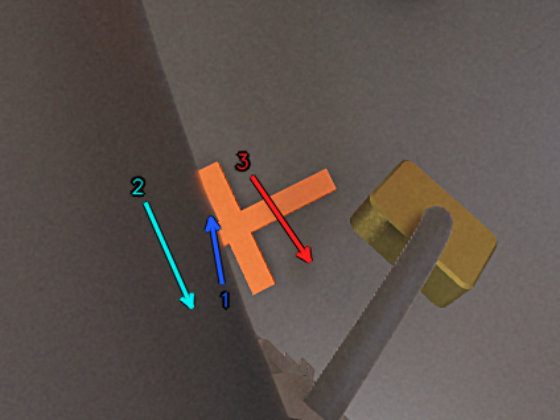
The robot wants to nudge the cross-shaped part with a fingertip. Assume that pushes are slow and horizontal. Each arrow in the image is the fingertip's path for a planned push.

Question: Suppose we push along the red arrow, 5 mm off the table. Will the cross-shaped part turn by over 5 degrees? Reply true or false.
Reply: true
